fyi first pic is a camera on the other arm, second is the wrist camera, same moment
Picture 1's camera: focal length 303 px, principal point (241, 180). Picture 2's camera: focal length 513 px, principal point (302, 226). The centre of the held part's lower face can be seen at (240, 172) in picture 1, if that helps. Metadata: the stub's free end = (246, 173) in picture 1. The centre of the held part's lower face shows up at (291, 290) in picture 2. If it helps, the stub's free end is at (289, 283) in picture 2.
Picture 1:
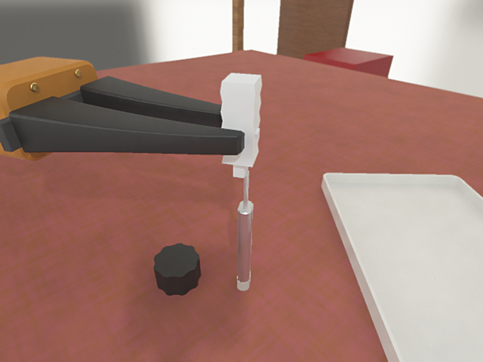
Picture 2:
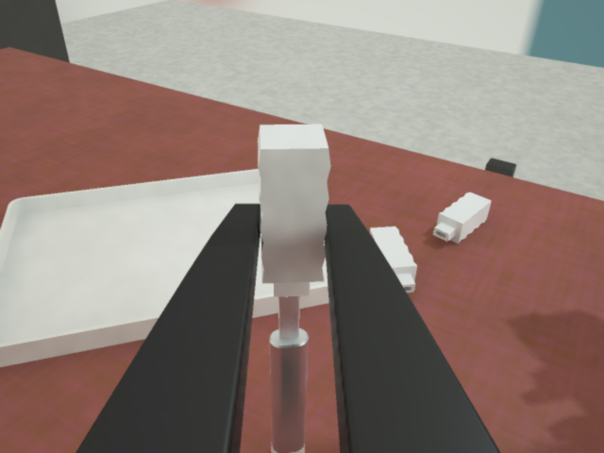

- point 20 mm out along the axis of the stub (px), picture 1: (247, 142)
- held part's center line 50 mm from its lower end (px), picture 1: (241, 88)
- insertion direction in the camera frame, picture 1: [-0.01, 0.84, 0.54]
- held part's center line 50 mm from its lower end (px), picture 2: (292, 153)
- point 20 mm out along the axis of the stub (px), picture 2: (289, 235)
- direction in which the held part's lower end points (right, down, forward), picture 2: [-0.02, 0.83, 0.56]
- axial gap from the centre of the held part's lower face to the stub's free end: 0 mm
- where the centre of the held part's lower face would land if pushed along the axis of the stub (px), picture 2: (291, 290)
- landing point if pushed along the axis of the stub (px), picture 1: (240, 172)
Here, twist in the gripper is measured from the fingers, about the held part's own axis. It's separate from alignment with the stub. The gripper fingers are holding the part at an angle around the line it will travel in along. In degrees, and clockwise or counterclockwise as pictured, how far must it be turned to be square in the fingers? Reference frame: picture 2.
4 degrees, clockwise
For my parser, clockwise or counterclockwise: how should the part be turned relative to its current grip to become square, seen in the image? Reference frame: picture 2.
clockwise
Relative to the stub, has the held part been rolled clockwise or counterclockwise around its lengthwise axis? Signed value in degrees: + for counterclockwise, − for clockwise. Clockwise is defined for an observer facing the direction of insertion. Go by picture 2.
-5
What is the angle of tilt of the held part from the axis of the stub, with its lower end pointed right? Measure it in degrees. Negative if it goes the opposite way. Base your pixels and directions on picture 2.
0
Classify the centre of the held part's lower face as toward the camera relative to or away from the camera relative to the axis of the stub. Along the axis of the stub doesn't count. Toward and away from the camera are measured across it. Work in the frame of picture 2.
toward
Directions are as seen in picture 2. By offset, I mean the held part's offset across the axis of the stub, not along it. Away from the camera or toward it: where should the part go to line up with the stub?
Away from it
